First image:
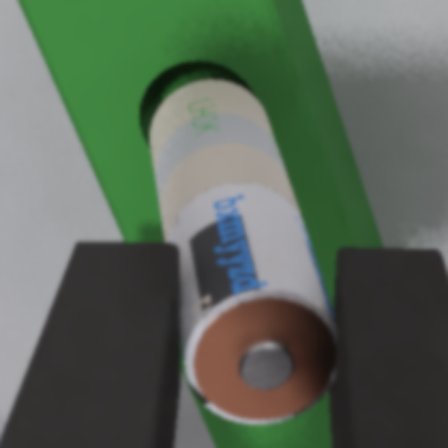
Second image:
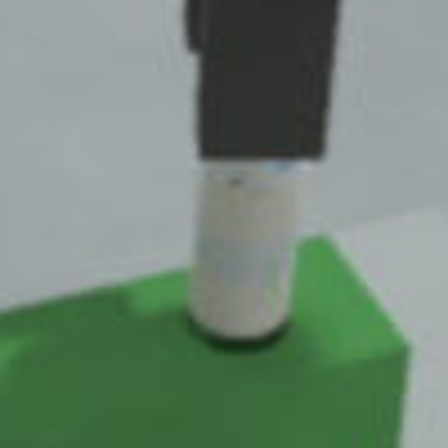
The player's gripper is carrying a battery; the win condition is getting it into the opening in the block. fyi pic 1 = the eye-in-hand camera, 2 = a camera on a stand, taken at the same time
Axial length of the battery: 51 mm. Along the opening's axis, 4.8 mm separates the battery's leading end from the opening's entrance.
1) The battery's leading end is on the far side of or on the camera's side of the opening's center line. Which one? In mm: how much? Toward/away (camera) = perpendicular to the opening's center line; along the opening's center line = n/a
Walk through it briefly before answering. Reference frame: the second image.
The second image: tip at [238, 301], opening at [236, 322]
The first image: tip at [209, 135], opening at [199, 118]
Let g be the gap along the axis, d the offset away from the second image's camera, and s the offset to the right in the second image
s ≈ 0.1 mm
In the second image it looks 2.9 mm out along the axis: 0.79 g + 0.61 d = 2.9
In the first image it looks 1.5 mm across the axis (right is positive): -1.0 d + 0.01 s = 1.5
Solving: g = 4.8 mm, d = -1.5 mm
Answer: camera's side, 1.5 mm

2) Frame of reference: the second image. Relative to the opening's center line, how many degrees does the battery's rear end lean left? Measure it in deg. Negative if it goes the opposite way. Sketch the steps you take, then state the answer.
Tip at [238, 301]
20 mm back along its center line: [249, 198]
If it were straight, that would be at [246, 184]
The difference has a component of 4.3 px right
At about 7.31 px/mm, that's 4.3 / 7.31 = 0.6 mm
Its rear end leans asin(0.6 / 20) = 2° that way, so its tip points left
Answer: -2

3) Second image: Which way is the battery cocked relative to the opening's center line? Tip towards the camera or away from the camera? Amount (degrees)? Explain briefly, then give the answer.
Tip at [238, 301]
20 mm back along its center line: [249, 198]
If it were straight, that would be at [246, 184]
The difference has a component of 11.9 px towards the camera
At about 4.36 px/mm, that's 11.9 / 4.36 = 2.7 mm
Its rear end leans asin(2.7 / 20) = 8° that way, so its tip points away from the camera
Answer: away, 8 deg
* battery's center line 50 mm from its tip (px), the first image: [265, 361]
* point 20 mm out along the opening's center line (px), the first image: [190, 191]
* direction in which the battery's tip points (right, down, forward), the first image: [-0.11, -0.54, 0.83]
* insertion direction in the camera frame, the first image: [0.03, -0.55, 0.83]
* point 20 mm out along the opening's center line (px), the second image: [244, 207]
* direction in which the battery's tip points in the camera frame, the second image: [-0.04, 0.59, 0.81]
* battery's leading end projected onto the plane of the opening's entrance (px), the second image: [236, 328]
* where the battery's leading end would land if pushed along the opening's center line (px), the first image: [211, 119]

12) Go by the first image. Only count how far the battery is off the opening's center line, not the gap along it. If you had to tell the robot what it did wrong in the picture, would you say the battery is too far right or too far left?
I'd say it's too far right.

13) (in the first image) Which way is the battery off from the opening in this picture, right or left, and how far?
Right, 1.5 mm
